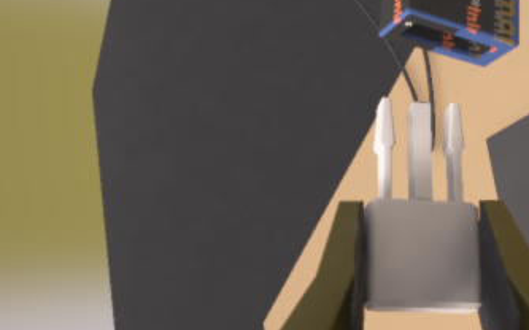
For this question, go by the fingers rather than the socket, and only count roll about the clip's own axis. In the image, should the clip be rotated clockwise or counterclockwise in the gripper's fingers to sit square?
counterclockwise
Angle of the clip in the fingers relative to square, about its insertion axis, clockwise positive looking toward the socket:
+11°
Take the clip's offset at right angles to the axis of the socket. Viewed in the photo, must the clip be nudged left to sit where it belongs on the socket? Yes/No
No
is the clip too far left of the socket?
yes
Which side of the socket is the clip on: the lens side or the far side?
the far side
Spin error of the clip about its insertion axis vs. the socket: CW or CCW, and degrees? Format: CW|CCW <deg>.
CCW 16
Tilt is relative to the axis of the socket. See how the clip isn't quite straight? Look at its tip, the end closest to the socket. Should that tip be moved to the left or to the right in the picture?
Right
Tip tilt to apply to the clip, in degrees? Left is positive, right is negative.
-4°
